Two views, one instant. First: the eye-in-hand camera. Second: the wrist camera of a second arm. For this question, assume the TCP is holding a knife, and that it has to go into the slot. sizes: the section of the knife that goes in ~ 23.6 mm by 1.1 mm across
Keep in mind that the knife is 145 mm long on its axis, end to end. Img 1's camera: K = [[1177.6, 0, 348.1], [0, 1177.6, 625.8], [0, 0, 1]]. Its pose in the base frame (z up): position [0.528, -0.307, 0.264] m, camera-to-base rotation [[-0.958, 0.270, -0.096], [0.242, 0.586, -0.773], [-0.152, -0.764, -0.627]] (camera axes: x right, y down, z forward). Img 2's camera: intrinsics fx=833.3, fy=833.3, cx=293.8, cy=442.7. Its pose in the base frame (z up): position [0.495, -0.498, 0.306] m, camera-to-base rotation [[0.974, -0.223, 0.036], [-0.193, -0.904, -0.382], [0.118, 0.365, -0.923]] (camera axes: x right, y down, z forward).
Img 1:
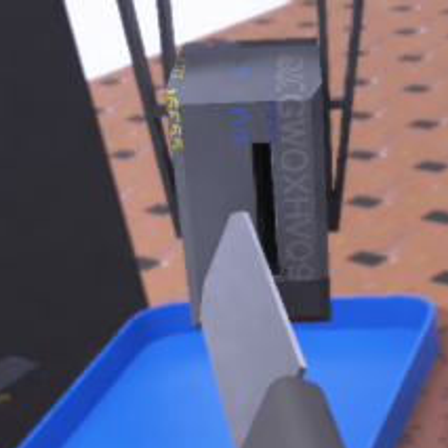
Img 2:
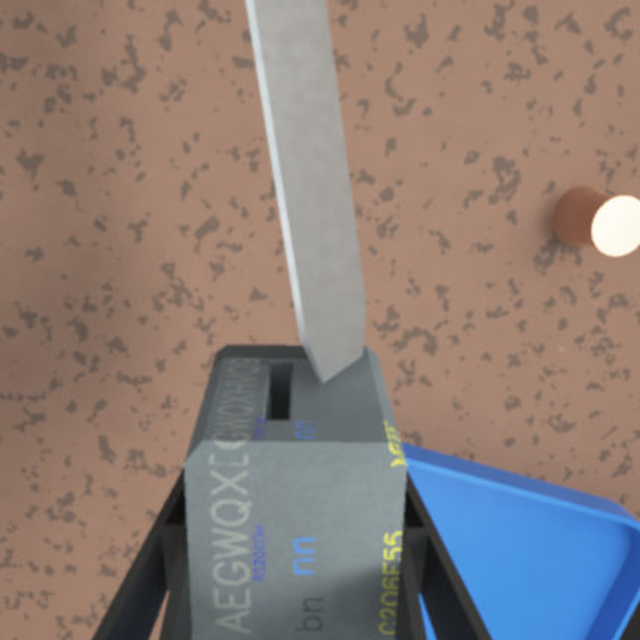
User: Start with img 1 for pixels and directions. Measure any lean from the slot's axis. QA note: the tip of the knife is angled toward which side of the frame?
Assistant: Left

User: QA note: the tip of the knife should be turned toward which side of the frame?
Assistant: Right

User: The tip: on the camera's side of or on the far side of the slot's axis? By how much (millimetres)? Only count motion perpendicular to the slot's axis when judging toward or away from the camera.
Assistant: Far side, 9 mm

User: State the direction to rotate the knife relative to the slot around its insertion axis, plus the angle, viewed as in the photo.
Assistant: counterclockwise, 26°

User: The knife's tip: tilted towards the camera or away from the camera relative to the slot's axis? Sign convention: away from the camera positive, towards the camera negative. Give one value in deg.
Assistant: -4

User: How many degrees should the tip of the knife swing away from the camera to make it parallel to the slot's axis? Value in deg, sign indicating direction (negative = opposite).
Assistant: 4

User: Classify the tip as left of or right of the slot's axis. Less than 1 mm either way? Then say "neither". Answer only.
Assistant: Left

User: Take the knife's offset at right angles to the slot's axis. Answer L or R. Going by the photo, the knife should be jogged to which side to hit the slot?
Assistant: R

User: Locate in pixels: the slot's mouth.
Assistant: (266, 212)

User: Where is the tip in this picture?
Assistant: (218, 250)

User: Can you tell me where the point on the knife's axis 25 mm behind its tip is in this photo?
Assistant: (235, 306)

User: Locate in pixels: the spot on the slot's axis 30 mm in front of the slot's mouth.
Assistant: (263, 263)

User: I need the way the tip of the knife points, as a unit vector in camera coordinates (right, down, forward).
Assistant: [-0.21, -0.65, 0.73]

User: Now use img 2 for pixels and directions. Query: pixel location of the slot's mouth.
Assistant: (279, 387)

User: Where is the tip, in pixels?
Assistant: (342, 368)

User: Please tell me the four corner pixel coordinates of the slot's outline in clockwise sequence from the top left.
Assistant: (270, 360), (291, 360), (289, 419), (265, 419)

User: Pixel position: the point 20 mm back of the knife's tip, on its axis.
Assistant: (324, 245)

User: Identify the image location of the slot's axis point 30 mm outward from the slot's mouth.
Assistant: (279, 188)

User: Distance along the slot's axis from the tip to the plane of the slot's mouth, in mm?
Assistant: 1 mm

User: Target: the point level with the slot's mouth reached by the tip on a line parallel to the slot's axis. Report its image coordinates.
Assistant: (342, 373)

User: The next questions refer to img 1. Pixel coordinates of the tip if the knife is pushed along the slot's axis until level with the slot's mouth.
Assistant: (218, 249)

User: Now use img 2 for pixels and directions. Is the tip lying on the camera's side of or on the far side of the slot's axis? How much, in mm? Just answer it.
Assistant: Far side, 7 mm

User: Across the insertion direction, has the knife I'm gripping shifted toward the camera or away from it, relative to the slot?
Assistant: It has shifted away from the camera.
